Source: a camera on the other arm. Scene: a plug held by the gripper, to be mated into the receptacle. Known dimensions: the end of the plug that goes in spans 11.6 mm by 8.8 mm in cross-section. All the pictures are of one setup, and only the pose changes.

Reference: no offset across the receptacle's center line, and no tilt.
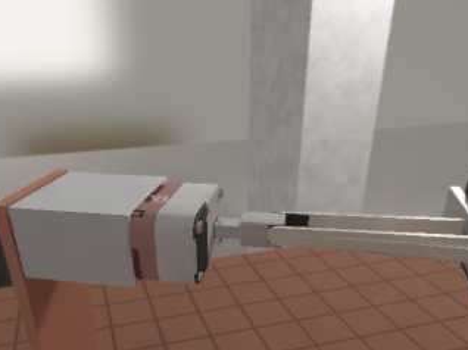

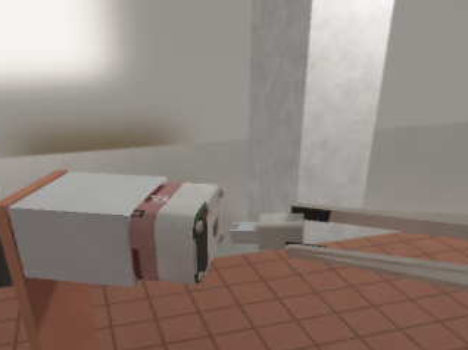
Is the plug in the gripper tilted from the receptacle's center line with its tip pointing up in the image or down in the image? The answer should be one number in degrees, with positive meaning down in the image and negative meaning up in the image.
4
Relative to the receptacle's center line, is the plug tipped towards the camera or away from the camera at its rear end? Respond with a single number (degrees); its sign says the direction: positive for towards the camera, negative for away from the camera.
2

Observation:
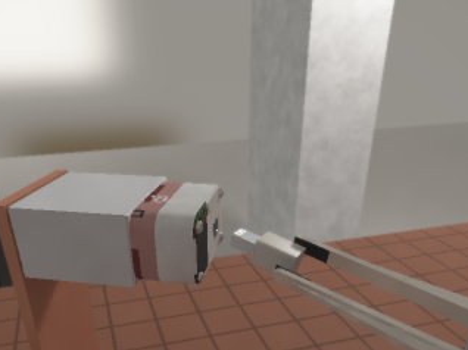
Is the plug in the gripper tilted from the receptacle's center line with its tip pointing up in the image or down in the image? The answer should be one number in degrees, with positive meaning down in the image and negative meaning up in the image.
-19
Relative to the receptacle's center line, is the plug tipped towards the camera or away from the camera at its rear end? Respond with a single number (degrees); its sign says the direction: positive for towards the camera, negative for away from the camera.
10
